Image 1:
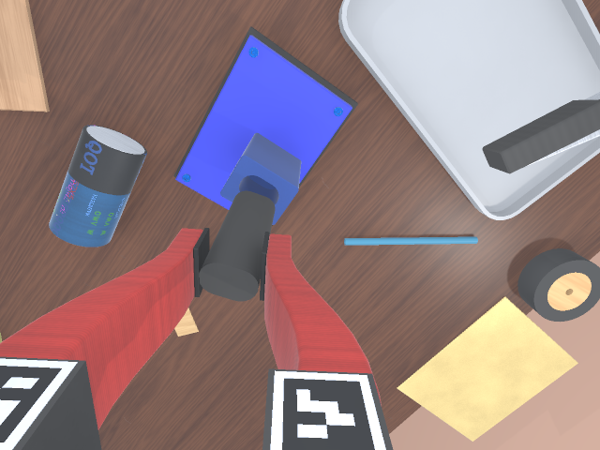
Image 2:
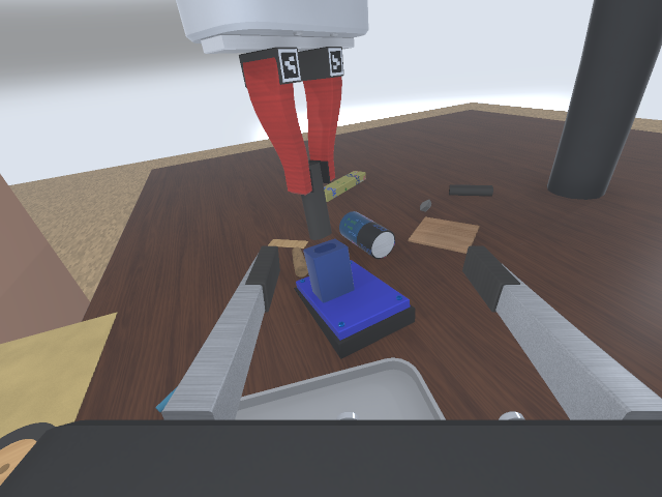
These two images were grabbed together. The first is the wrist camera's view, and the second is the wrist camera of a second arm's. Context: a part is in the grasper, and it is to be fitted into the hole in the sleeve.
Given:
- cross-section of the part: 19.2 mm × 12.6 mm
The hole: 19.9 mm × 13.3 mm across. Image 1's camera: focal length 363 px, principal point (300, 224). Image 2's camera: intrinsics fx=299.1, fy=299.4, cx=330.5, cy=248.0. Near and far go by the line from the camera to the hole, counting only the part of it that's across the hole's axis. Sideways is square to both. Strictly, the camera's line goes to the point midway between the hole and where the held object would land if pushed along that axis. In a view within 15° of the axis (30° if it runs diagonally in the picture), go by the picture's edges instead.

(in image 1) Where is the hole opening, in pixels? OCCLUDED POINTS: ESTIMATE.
(259, 192)
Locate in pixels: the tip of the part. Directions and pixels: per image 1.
(254, 206)
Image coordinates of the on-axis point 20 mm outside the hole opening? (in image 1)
(252, 210)
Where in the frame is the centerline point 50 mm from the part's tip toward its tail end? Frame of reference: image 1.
(232, 270)
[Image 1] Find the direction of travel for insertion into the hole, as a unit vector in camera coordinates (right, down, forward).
[0.03, -0.47, 0.88]
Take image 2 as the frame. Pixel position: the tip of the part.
(321, 235)
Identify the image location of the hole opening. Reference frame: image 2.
(325, 248)
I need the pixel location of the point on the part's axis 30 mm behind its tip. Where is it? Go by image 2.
(314, 199)
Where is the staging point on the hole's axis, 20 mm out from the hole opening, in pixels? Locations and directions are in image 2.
(320, 225)
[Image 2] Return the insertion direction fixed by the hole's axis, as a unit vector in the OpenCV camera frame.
[0.16, 0.90, 0.41]
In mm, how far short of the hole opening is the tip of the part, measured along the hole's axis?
10.9 mm
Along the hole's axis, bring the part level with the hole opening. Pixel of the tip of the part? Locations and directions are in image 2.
(323, 247)
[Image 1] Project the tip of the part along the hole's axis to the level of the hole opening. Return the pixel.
(257, 196)
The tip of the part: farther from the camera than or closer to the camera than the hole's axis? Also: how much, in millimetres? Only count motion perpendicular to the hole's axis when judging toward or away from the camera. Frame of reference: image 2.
Farther, 1.9 mm
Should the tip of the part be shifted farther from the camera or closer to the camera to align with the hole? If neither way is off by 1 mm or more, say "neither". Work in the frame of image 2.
Closer
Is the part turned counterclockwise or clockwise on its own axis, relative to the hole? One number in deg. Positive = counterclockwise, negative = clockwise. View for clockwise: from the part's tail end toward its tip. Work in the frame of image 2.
13
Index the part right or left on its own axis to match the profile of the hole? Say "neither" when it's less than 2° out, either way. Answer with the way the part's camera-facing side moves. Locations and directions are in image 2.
Left
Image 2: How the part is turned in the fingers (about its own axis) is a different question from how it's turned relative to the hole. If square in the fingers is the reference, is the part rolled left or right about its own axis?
Left
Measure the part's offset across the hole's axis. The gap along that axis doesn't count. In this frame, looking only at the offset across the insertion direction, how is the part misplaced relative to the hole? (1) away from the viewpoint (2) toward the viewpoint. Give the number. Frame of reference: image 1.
1
